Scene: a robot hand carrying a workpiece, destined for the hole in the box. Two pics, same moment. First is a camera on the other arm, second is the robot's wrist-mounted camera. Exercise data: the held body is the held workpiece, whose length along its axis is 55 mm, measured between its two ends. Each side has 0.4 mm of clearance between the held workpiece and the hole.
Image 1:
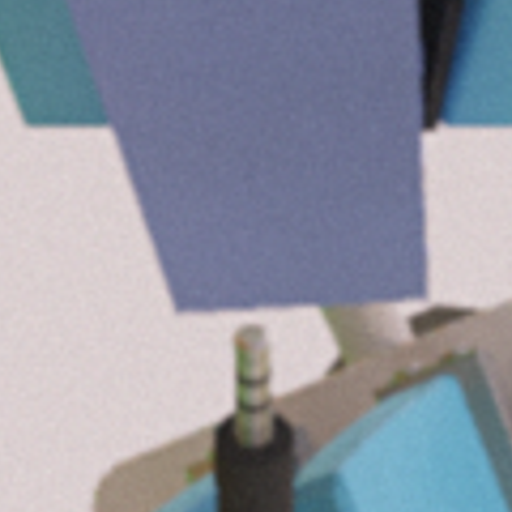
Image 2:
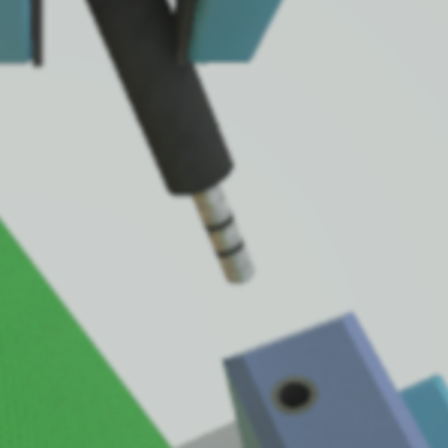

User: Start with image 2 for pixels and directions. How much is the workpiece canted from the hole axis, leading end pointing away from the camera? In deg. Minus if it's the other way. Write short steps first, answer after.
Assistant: If it were straight, the workpiece would be seen about 40° from end-on
It's seen about 60° from end-on
Its rear end leans 60 - 40 = 20° away from the camera, so its leading end points toward the camera
=> -20
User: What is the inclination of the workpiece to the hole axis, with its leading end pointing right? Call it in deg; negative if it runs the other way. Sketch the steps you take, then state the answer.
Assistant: Leading end at (242, 278)
30 mm back along its center line: (147, 48)
If it were straight, that would be at (203, 84)
The difference has a component of 50.9 px left
At about 9.99 px/mm, that's 50.9 / 9.99 = 5.1 mm
Its rear end leans asin(5.1 / 30) = 10° that way, so its leading end points right
=> 10
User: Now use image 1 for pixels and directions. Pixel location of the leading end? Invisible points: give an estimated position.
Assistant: (252, 333)
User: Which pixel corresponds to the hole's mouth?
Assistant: (261, 189)
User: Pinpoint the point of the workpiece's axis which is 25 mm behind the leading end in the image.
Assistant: (254, 509)
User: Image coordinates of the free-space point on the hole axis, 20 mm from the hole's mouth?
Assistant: (285, 299)
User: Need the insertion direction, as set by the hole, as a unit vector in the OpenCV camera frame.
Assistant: [-0.13, -0.30, -0.94]
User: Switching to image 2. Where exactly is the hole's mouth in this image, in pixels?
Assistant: (294, 395)
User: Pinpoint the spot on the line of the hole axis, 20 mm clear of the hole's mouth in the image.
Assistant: (277, 299)
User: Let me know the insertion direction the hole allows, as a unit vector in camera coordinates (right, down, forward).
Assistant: [0.25, 0.57, 0.78]
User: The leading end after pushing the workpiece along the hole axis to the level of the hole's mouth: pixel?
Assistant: (266, 400)
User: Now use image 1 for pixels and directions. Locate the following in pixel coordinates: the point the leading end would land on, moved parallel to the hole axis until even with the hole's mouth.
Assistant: (217, 200)
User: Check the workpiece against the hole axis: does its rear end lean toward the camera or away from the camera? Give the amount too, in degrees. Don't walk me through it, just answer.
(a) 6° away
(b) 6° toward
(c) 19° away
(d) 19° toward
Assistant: d
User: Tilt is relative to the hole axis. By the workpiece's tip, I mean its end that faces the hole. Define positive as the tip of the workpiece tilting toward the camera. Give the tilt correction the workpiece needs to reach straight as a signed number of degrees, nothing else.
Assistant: 19
